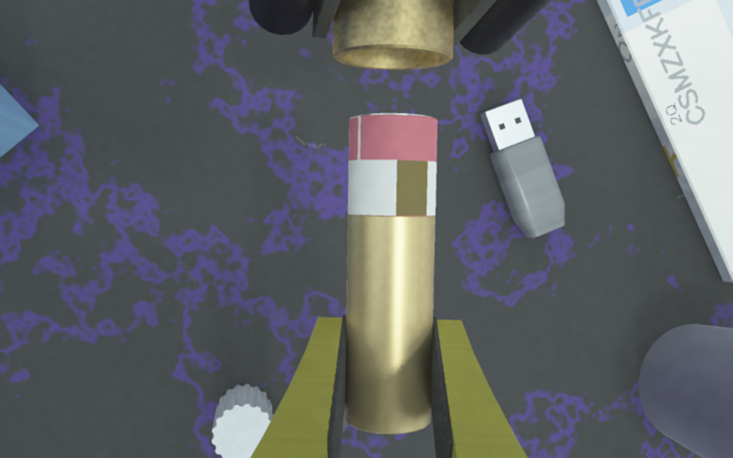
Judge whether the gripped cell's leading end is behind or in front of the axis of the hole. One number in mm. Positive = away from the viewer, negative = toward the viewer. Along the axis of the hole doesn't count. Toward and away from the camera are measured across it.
-4

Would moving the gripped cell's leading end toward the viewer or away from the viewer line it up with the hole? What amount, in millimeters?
Away, 4 mm
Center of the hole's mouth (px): (392, 59)
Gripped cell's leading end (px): (393, 117)
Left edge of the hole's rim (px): (343, 58)
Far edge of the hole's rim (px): (392, 68)
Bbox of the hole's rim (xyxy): [343, 49, 441, 68]
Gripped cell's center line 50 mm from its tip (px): (387, 420)
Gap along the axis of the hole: 10 mm
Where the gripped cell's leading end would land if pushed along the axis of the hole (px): (394, 54)
